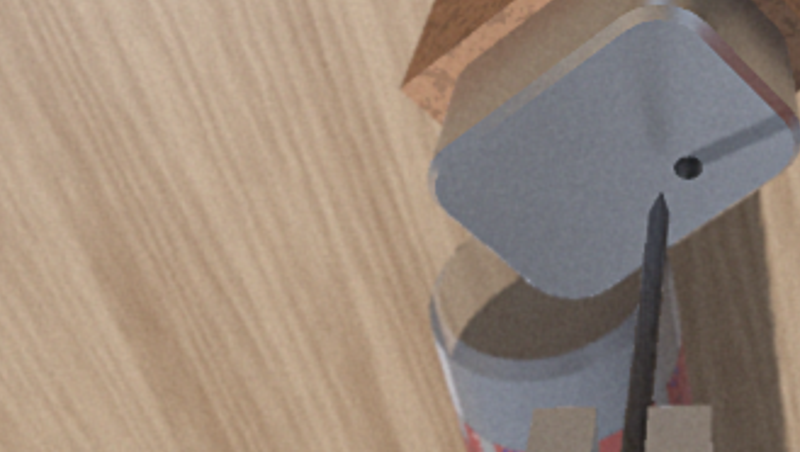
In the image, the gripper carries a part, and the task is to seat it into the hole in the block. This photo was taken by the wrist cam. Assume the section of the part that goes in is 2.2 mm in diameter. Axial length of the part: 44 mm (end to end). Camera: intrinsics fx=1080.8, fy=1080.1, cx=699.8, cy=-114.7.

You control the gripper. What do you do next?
Swing the part's tail end 3 degrees right and 2 degrees away from the camera, pivoting on its tip. Shift the part 0.3 cm right and 0.1 cm towards the camera. Then guide it straight in.
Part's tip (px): [661, 193]
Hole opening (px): [688, 167]
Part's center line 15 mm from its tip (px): [650, 301]
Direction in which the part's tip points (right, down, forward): [0.03, -0.38, 0.92]
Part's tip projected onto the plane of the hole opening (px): [661, 173]
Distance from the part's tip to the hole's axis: 0.3 cm
